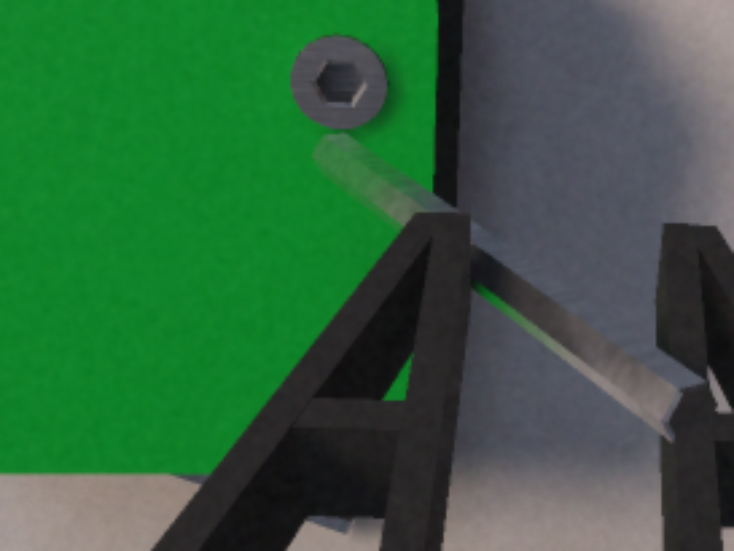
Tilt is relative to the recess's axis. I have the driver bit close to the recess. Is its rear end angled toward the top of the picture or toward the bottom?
Bottom
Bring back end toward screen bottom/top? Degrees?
Toward screen top, 3°
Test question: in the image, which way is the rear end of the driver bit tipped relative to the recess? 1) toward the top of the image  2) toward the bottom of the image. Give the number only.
2
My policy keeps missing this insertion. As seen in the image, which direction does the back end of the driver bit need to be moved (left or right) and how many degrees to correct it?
Left, 27 degrees
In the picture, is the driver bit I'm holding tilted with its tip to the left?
Yes
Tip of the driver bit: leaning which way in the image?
Left
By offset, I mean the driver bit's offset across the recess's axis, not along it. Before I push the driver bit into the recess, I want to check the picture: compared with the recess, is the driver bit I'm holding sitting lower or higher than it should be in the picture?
lower
